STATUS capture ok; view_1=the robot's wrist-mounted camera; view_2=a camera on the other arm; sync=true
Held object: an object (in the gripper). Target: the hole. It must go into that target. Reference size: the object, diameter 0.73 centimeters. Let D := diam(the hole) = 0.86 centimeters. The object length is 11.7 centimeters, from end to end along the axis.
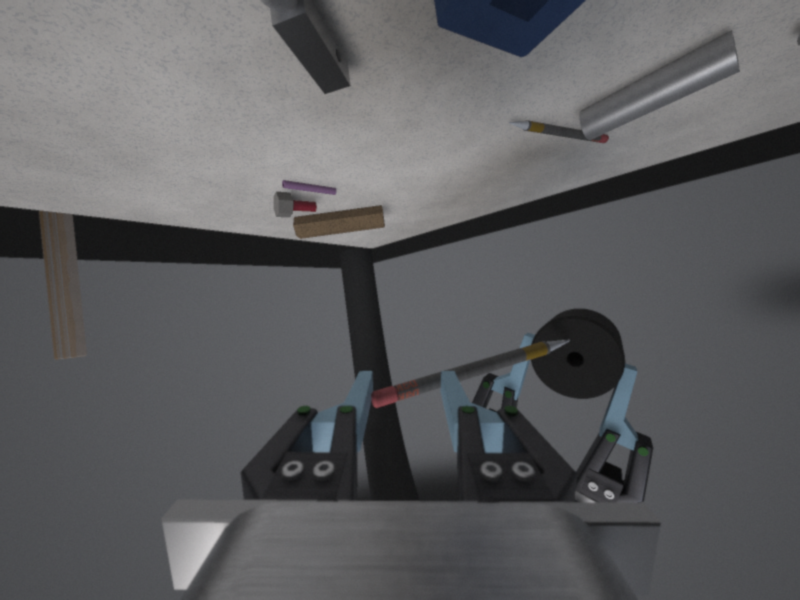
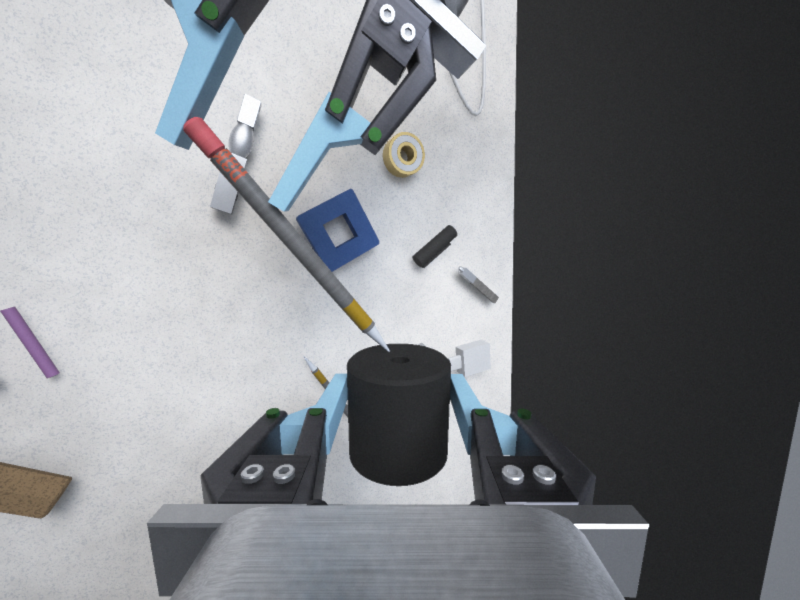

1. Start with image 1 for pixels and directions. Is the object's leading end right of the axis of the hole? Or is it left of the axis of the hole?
Left
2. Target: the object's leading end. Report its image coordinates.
[569, 340]
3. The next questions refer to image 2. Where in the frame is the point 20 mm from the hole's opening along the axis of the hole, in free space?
[400, 317]
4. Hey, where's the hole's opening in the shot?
[400, 359]
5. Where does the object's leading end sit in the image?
[389, 351]
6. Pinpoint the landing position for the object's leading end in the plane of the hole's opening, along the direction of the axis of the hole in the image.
[389, 352]
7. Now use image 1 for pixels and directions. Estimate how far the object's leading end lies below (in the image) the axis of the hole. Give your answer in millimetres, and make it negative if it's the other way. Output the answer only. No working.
-11
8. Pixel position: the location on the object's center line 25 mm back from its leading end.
[534, 350]
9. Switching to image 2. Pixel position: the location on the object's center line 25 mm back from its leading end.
[358, 316]
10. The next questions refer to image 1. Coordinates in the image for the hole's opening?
[574, 359]
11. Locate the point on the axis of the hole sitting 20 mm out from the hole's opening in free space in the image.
[571, 368]
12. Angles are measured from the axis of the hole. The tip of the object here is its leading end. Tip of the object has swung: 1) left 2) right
2
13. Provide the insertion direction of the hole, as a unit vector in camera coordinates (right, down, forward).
[0.54, -0.07, 0.84]
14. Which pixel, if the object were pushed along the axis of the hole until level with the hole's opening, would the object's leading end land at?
[569, 340]
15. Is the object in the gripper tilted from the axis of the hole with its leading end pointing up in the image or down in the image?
Up
